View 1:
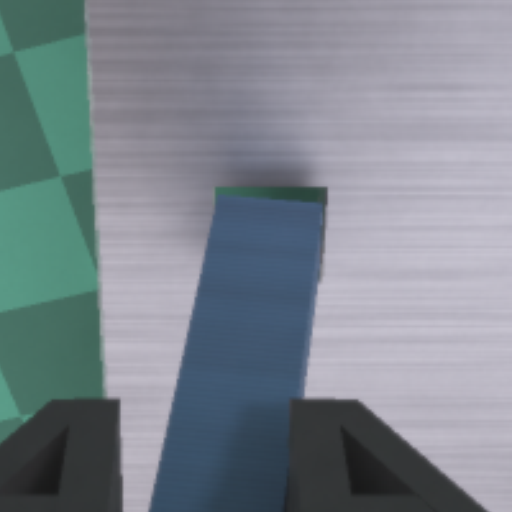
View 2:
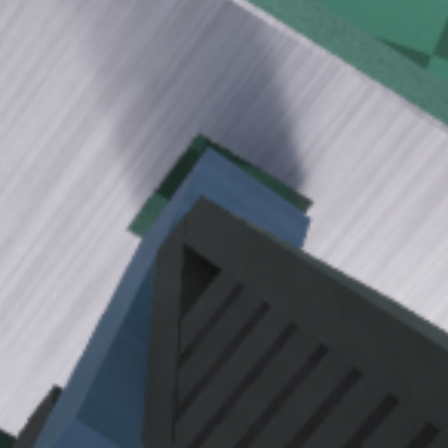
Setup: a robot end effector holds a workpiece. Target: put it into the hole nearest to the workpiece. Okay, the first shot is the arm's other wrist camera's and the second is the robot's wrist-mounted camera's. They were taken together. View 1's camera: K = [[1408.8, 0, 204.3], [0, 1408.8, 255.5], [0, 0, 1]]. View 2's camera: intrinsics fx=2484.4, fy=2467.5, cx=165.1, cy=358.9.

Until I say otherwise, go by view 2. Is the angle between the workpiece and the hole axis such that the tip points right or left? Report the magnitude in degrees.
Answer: Right, 5°

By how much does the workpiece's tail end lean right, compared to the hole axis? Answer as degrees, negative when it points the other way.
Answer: -5

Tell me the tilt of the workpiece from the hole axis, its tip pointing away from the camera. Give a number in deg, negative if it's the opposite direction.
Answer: 12

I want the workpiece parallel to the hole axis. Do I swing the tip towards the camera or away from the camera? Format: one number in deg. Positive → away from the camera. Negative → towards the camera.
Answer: -12

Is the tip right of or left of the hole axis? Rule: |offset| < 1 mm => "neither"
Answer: neither

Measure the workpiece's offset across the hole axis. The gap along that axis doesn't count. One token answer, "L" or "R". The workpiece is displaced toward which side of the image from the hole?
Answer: R

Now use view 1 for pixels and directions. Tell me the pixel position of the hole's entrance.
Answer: [268, 235]

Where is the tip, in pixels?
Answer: [269, 238]

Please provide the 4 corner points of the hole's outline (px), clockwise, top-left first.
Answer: [214, 187], [326, 187], [321, 281], [213, 281]

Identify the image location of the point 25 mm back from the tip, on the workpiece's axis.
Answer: [233, 448]

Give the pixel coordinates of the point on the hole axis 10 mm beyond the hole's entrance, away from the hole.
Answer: [273, 296]

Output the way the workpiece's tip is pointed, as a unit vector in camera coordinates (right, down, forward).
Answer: [0.15, -0.67, 0.73]

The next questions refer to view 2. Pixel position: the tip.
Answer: [225, 230]

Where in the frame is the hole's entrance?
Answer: [218, 215]

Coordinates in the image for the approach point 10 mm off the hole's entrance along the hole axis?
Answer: [208, 284]

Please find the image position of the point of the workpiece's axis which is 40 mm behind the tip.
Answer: [139, 432]

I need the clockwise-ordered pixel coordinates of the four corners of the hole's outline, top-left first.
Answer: [199, 134], [311, 202], [238, 294], [127, 229]

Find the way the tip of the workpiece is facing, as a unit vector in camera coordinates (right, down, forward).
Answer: [0.15, -0.36, 0.92]

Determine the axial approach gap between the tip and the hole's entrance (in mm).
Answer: 2 mm

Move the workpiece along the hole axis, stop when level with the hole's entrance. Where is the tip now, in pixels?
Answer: [226, 220]

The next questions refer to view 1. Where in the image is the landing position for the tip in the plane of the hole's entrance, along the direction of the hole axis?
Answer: [268, 229]
